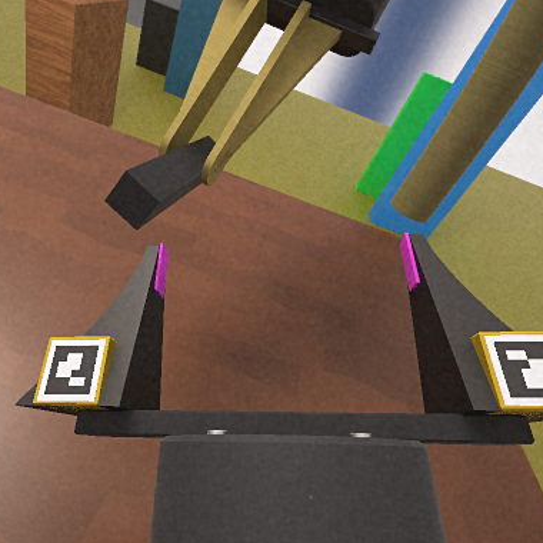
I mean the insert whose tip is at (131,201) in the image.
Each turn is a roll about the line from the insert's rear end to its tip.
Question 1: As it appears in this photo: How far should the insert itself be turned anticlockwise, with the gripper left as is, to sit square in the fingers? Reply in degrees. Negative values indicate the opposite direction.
20
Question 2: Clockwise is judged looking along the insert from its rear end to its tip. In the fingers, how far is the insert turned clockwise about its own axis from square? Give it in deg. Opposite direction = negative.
-20
